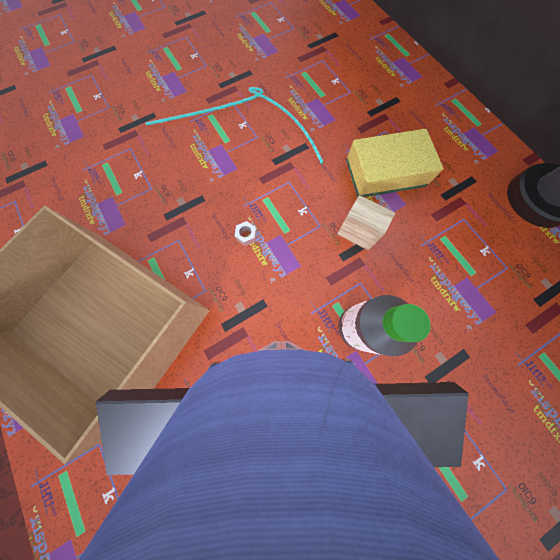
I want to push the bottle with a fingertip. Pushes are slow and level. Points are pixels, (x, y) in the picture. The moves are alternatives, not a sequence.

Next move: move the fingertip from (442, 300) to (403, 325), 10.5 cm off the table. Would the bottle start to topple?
Yes

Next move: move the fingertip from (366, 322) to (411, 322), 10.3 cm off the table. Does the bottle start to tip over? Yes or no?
Yes
